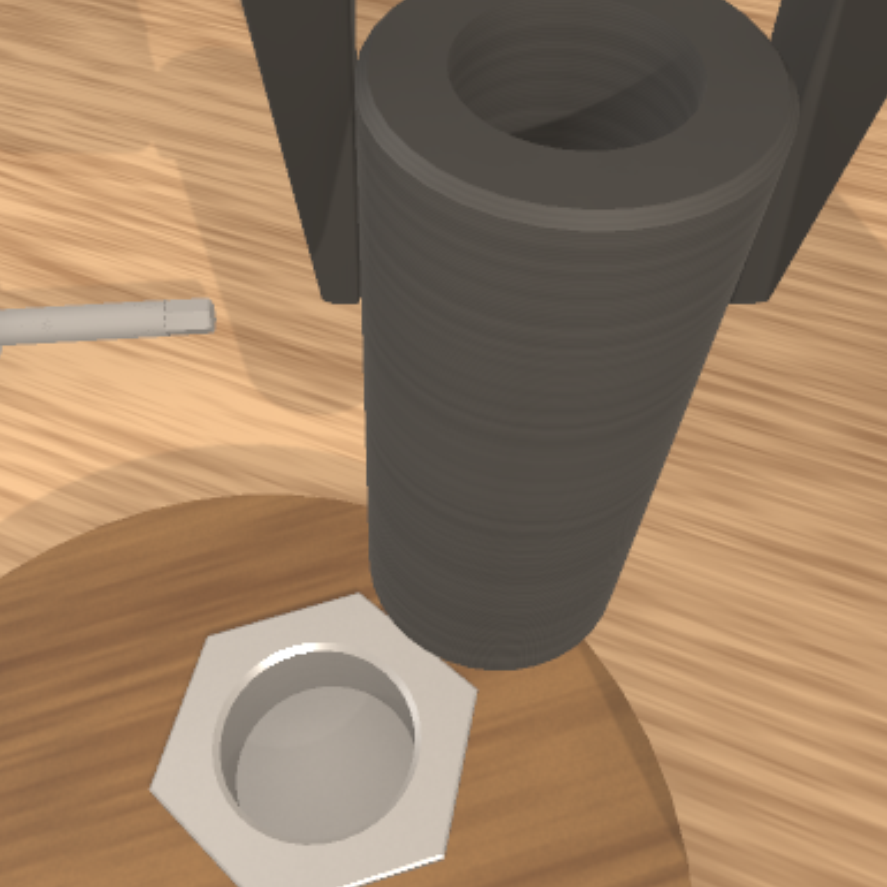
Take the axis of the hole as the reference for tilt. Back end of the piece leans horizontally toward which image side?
Right

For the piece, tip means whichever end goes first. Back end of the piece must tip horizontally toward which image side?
Left

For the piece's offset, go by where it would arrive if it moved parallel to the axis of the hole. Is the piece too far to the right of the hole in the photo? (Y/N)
Y

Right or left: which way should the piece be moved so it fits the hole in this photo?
left

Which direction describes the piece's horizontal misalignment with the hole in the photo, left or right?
Right

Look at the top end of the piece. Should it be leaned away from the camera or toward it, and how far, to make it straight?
Away from the camera, 3 degrees

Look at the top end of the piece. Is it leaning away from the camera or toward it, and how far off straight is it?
Toward the camera, 3 degrees

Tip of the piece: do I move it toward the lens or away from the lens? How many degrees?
Toward the lens, 3°

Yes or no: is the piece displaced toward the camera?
No

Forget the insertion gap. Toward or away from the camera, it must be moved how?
Toward the camera

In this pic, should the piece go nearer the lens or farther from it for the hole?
Nearer
